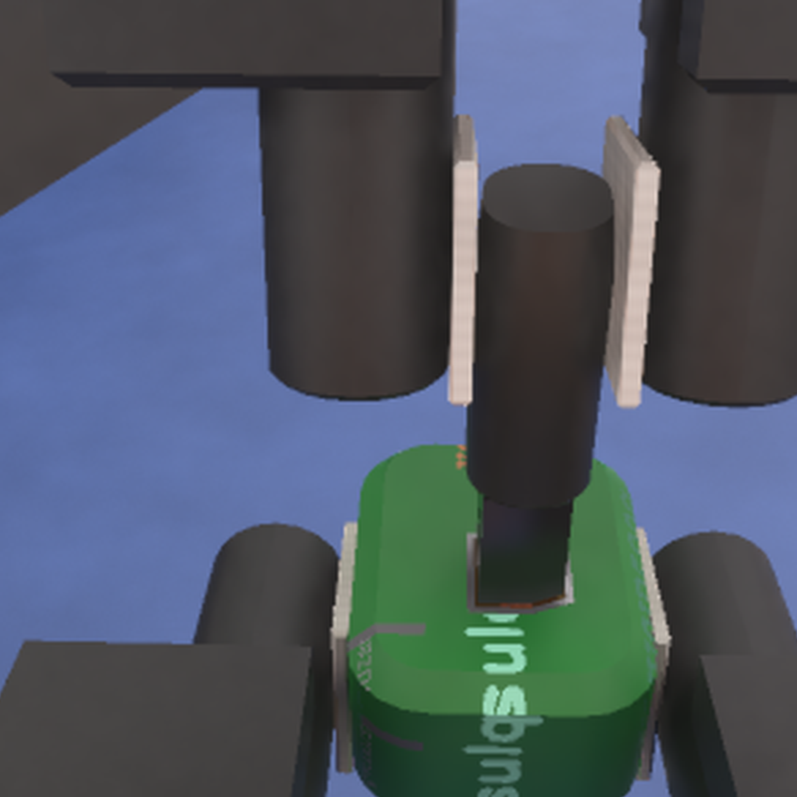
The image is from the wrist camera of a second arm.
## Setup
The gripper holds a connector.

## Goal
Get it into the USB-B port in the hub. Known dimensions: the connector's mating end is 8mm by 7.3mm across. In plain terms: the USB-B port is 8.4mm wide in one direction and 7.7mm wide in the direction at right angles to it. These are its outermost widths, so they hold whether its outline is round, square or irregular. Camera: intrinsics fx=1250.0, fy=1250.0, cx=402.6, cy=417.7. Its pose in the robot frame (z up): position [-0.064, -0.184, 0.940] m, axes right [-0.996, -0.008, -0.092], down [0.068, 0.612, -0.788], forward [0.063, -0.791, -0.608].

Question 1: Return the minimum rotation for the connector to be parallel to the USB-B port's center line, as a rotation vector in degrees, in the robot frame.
[0, 0, 0]
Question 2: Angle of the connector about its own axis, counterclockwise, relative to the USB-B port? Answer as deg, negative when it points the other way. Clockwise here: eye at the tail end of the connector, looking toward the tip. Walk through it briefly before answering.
Across its tip, its midline runs from x=476, y=570 to x=561, y=572
Matched to the USB-B port, that would run from x=476, y=570 to x=561, y=572
So it's rolled about 0°
=> 0
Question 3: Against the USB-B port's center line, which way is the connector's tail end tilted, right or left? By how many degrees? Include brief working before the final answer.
Tip at x=519, y=571
30 mm back along its center line: x=541, y=274
If it were straight, that would be at x=541, y=274
The difference has a component of 0.0 px right
At about 13.94 px/mm, that's 0.0 / 13.94 = 0.0 mm
Its tail end leans asin(0.0 / 30) = 0° that way
=> 0°
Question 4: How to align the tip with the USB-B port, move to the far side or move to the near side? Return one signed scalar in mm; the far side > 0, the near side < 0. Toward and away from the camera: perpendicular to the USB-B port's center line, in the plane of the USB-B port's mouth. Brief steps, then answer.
Tip at x=519, y=571, USB-B port at x=518, y=573
Gap along the axis ≈ 0.2 mm
Pushed straight in, it lands at x=518, y=573
Its miss has a component of 0.0 px to the far side
Scale that way ≈ 8.14 px/mm
Offset = 0.0 / 8.14 = 0.0 mm
=> 0.0
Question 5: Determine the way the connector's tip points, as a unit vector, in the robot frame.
[0.09, 0.00, -1.00]
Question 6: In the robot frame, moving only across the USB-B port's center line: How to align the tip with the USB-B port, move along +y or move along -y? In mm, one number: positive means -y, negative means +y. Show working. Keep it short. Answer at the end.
Move right ≈ 0.0 mm, along [-0.99, 0.12, -0.09]
Move to the far side ≈ 0.0 mm, along [-0.12, -0.99, -0.01]
y: 0.0 × 0.12 + 0.0 × -0.99 = 0.0 mm
=> 0.0
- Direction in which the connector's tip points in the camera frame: [0.00, 0.79, 0.61]
